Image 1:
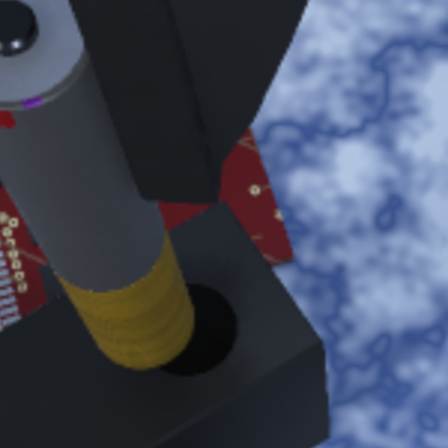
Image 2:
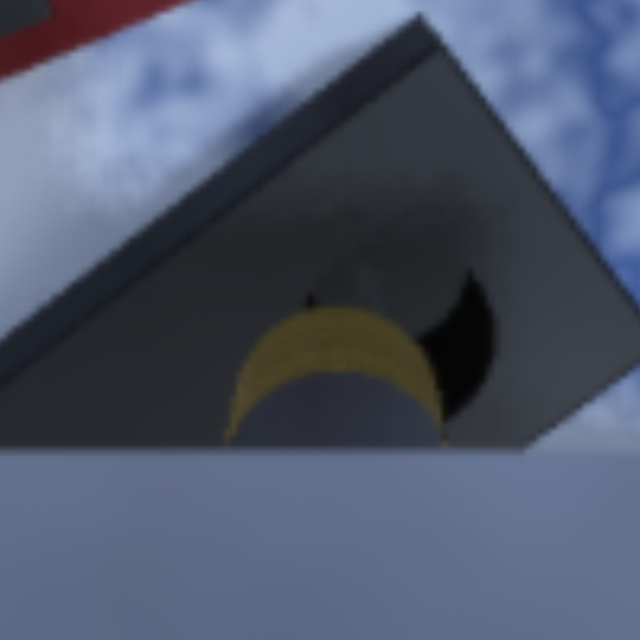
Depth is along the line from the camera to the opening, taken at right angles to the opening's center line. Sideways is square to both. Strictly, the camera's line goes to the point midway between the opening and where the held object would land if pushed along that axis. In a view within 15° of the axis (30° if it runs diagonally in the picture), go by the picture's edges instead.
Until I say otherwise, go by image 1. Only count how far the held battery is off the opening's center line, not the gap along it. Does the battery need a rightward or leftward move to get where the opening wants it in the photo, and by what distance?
Rightward, 5.4 mm
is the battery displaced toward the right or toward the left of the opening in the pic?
toward the left
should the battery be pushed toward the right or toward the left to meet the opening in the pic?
toward the right
